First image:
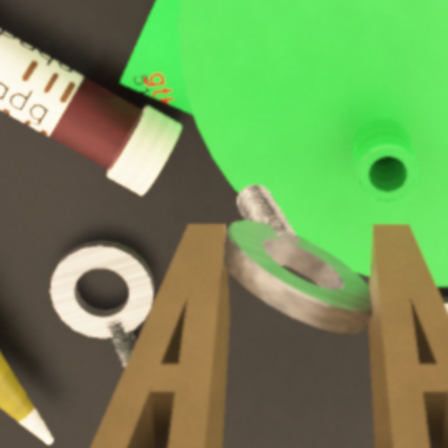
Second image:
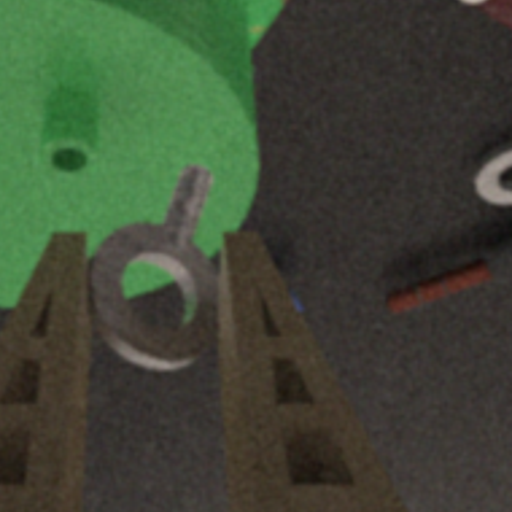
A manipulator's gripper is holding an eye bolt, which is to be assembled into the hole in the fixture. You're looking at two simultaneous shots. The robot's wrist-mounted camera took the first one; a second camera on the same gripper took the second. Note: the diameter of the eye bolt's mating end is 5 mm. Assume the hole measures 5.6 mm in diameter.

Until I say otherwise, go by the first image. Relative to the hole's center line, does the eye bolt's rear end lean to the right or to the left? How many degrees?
Right, 16 degrees
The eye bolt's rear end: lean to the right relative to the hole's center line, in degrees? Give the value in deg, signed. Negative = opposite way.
16
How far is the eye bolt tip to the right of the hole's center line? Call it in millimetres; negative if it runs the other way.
-19.3
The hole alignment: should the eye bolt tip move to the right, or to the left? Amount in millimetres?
Right, 19.3 mm
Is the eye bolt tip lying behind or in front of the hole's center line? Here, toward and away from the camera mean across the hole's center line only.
Behind
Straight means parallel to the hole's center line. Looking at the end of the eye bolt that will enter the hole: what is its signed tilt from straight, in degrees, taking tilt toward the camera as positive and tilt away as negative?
2°
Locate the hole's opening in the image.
(387, 174)
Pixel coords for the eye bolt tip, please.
(253, 199)
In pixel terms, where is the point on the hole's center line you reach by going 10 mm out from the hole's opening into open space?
(393, 202)
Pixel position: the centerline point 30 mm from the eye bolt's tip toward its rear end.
(316, 305)
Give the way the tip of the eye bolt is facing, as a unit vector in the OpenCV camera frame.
[-0.28, -0.30, 0.91]
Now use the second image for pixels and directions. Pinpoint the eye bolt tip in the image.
(197, 175)
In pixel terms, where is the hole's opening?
(69, 160)
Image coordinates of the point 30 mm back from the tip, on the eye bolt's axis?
(139, 341)
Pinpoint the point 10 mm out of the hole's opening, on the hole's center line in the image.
(65, 212)
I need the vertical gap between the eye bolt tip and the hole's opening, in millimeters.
4.4 mm
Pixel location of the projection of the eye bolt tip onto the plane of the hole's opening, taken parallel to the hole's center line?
(196, 152)
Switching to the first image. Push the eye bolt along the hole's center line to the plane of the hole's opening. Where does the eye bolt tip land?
(254, 186)
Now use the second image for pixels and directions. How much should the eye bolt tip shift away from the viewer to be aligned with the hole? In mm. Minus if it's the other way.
2.4
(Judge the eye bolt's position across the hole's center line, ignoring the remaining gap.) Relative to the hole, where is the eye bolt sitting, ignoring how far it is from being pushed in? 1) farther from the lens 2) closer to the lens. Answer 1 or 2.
2
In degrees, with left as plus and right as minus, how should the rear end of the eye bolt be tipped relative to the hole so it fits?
-16°
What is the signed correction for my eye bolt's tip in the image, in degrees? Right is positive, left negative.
-16°
